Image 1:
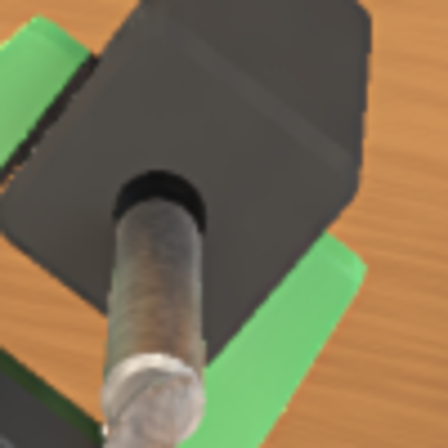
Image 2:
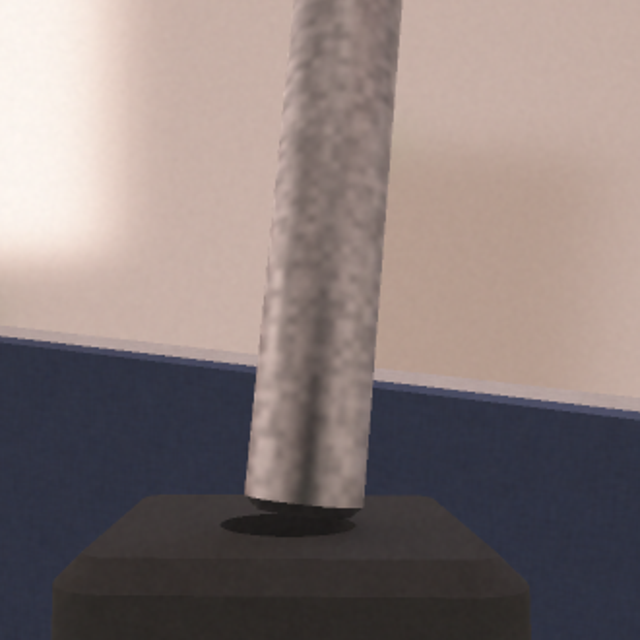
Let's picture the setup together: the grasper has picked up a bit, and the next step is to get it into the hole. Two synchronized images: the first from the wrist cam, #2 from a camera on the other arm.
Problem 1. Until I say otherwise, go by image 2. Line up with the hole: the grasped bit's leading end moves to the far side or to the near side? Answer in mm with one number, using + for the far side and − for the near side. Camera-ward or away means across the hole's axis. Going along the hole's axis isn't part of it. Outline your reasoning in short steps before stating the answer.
Image 2: leading end at [302, 512], hole at [287, 524]
Image 1: leading end at [157, 236], hole at [159, 215]
Let g be the gap along the axis, d the offset away from image 2's camera, and s the offset to the right in image 2
s ≈ 0.9 mm
In image 2 it looks 0.7 mm out along the axis: 0.99 g + 0.17 d = 0.7
In image 1 it looks 1.8 mm out along the axis: 0.35 g - 0.9 d + 0.26 s = 1.8
Solving: g = 0.9 mm, d = -1.4 mm
So: 1.4
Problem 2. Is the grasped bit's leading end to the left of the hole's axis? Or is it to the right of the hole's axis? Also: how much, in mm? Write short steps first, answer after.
Leading end at [302, 512], hole at [287, 524]
Gap along the axis ≈ 1.0 mm
Pushed straight in, it lands at [302, 528]
Its miss has a component of 14.7 px right
Scale that way ≈ 15.5 px/mm
Offset = 14.7 / 15.5 = 0.9 mm
So: right, 0.9 mm
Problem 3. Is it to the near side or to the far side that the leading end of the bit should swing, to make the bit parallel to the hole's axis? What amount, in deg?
far side, 4°
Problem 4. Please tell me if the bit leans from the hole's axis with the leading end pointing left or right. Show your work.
Leading end at [302, 512]
30 mm back along its center line: [341, 71]
If it were straight, that would be at [298, 57]
The difference has a component of 43.8 px right
At about 14.65 px/mm, that's 43.8 / 14.65 = 3.0 mm
Its tail end leans asin(3.0 / 30) = 6° that way, so its leading end points left
So: left
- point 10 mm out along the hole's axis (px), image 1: [144, 252]
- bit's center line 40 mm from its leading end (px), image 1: [152, 425]
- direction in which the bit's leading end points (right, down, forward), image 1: [0.07, -0.26, 0.96]
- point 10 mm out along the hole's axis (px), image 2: [286, 370]
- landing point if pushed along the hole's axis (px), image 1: [158, 232]
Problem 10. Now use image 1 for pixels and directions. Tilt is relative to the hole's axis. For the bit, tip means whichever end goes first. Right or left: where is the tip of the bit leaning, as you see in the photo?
left
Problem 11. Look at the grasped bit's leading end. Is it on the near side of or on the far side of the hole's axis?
far side
